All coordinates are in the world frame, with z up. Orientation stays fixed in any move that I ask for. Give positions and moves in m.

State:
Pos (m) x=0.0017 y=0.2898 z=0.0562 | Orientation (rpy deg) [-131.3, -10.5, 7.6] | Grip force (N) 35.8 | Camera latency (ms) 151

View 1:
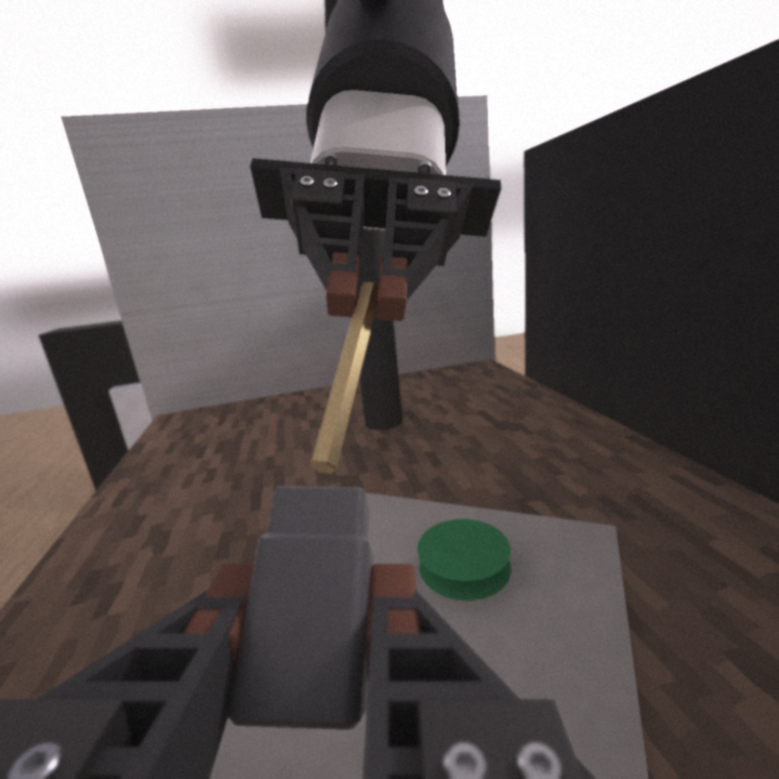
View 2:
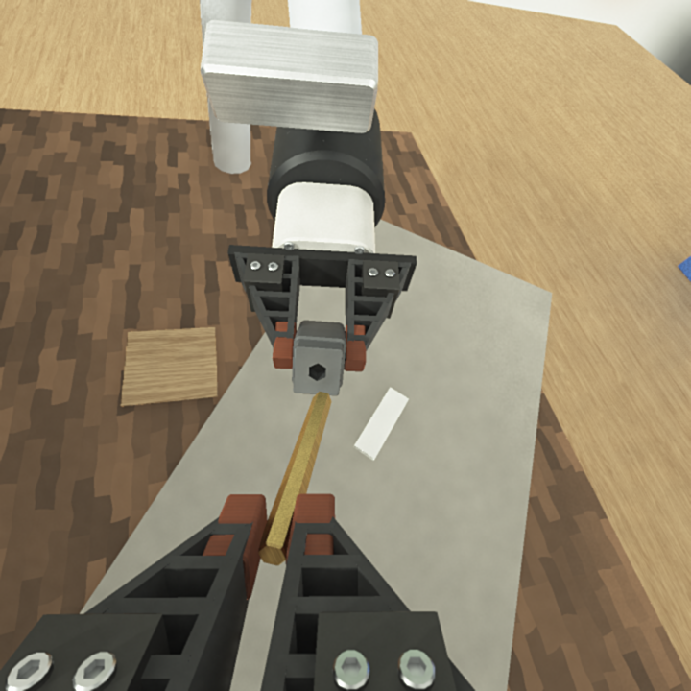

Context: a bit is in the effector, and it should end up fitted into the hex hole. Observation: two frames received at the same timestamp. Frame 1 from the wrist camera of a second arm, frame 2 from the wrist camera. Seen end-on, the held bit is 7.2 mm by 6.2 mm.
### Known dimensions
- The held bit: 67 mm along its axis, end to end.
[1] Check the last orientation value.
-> [-131.3, -10.5, 7.6]
